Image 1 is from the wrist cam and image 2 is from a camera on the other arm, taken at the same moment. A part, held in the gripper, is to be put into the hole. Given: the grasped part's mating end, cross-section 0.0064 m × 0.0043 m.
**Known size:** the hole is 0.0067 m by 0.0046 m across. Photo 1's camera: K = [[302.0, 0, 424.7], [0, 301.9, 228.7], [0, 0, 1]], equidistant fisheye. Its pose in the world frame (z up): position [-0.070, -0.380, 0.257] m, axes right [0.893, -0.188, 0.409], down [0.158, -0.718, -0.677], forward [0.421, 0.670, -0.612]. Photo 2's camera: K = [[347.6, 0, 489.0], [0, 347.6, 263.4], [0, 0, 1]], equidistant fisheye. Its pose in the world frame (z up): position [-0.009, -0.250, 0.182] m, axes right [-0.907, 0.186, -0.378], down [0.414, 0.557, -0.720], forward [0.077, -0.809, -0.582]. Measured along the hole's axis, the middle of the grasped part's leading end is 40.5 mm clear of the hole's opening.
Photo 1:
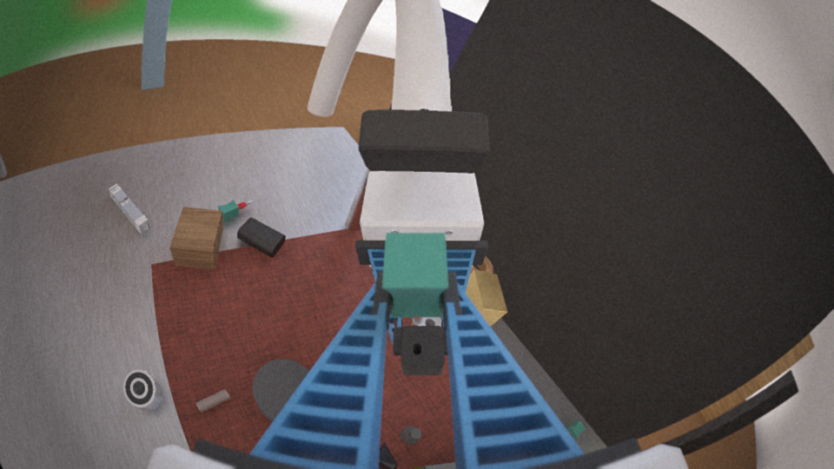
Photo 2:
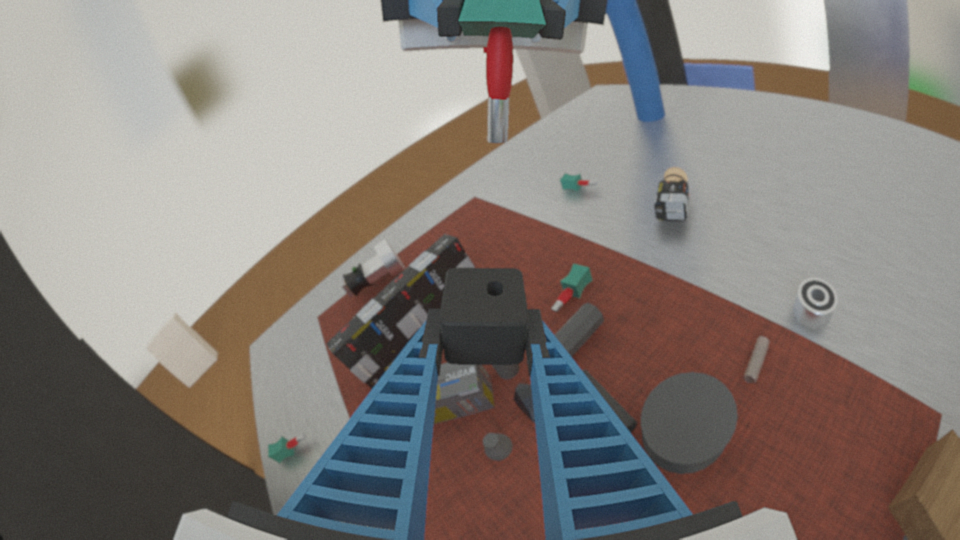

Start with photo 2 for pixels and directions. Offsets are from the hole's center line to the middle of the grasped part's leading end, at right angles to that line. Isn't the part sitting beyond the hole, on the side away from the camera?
Yes

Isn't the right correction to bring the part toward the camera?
Yes

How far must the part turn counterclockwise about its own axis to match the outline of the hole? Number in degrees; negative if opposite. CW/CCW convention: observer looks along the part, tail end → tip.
0

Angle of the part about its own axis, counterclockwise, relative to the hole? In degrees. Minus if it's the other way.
0

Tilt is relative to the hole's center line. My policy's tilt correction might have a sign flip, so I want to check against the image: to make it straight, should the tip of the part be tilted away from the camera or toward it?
The tip should be tilted away from the camera.

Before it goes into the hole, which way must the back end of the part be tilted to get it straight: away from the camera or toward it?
The back end must be tilted 8° toward the camera.

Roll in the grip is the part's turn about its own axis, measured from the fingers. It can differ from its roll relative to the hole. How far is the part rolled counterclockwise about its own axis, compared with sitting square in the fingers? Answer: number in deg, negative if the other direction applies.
0
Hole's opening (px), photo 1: (417, 348)
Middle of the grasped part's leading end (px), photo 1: (417, 317)
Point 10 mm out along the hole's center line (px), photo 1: (417, 342)
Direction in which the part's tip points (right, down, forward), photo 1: [-0.01, 0.58, 0.81]
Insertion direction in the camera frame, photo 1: [-0.02, 0.69, 0.73]
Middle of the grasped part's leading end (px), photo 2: (497, 141)
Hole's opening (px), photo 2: (494, 288)
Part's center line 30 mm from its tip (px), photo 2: (501, 11)
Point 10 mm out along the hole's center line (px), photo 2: (495, 258)
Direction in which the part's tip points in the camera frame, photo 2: [-0.02, 0.89, 0.45]
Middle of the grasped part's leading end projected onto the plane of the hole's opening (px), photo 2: (494, 285)
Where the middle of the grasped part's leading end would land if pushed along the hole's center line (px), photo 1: (417, 351)

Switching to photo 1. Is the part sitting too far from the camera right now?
No

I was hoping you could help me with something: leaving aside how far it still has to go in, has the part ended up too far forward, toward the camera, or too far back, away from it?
forward

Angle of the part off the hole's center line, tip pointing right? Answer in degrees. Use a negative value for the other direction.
1

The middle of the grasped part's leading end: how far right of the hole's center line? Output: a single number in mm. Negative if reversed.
0

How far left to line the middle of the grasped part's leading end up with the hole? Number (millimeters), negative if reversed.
0

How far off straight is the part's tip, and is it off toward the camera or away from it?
8°, away from the camera

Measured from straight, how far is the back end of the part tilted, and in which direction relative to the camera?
8°, toward the camera
